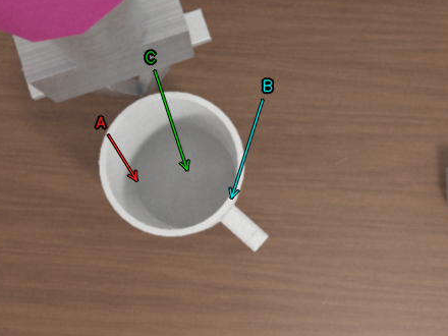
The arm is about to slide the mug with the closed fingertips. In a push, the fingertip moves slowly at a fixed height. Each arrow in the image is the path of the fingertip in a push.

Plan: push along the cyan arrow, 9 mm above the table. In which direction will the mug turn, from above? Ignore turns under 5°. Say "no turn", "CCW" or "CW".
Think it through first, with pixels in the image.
The push goes from [262, 99] to [231, 197].
In the image, it goes mostly down.
The center of mass is at [187, 178]. Projected to the push's height, it's at [191, 182].
The push's line passes right of the center of mass.
Pushing down, right of the center of mass, turns it clockwise.
Answer: CW
